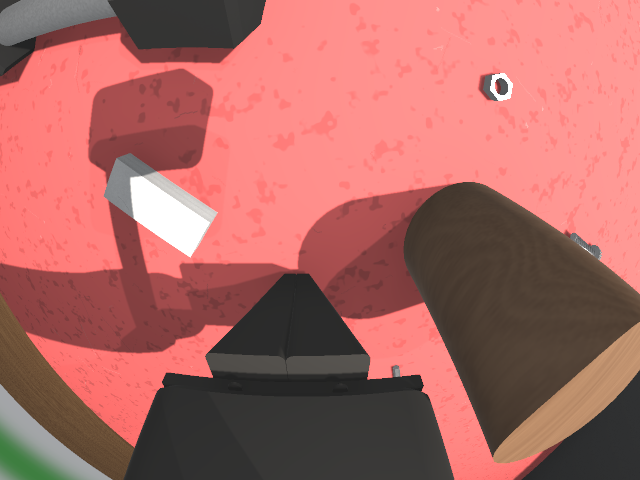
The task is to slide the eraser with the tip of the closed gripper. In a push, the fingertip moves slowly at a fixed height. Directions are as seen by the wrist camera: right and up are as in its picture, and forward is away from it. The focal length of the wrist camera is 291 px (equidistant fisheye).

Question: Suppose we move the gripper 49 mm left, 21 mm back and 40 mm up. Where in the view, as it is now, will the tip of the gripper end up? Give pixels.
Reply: (195, 208)

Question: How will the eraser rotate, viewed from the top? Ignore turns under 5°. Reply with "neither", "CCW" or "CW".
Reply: CCW
